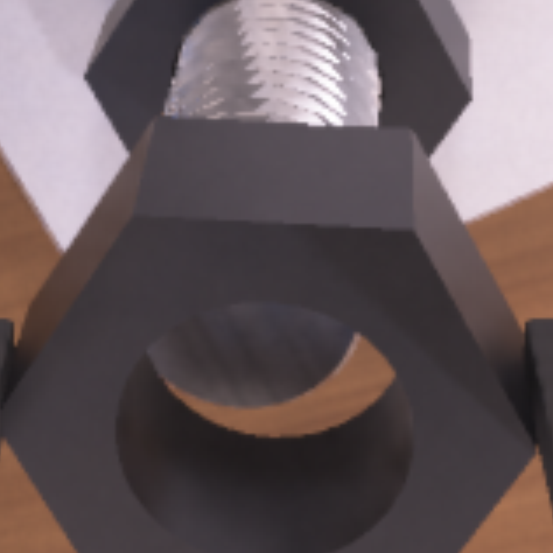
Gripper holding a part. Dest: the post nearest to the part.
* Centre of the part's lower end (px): [275, 317]
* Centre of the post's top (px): [241, 304]
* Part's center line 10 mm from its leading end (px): [267, 402]
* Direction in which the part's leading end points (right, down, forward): [0.05, -0.33, 0.94]
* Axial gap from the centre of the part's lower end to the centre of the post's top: 4 mm
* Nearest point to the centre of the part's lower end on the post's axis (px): [236, 338]
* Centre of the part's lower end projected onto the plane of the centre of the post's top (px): [280, 283]
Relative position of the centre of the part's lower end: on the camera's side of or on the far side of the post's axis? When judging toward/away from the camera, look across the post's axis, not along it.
Camera's side
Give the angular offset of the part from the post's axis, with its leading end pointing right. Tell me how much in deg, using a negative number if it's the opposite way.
-1.0
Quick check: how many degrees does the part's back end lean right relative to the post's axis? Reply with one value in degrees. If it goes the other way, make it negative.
+1.0
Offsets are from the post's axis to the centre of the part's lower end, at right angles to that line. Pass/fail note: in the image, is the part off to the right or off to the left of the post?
Off to the right
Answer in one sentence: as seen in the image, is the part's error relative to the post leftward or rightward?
Its error is rightward.
